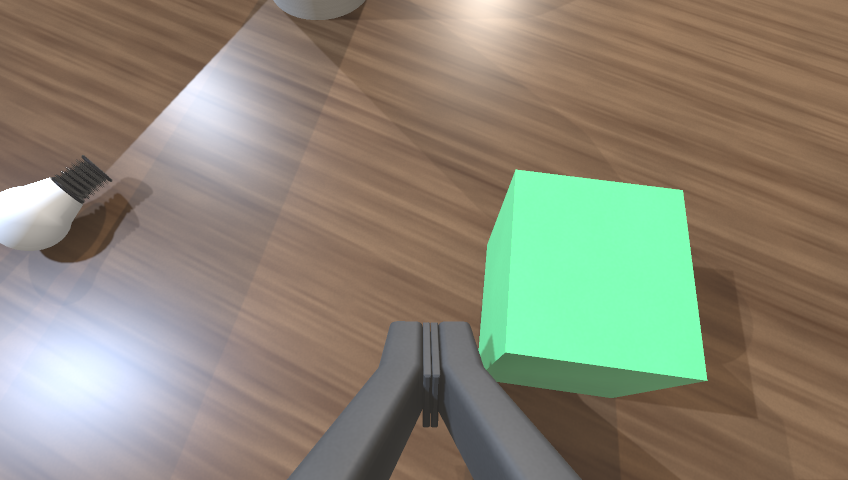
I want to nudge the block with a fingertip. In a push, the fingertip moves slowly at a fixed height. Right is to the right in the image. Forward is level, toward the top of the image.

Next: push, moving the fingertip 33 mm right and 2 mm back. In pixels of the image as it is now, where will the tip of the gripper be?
[544, 353]

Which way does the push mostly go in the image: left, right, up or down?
right

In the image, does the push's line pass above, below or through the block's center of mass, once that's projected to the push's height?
Below it

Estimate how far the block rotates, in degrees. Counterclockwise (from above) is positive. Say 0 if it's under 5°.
34
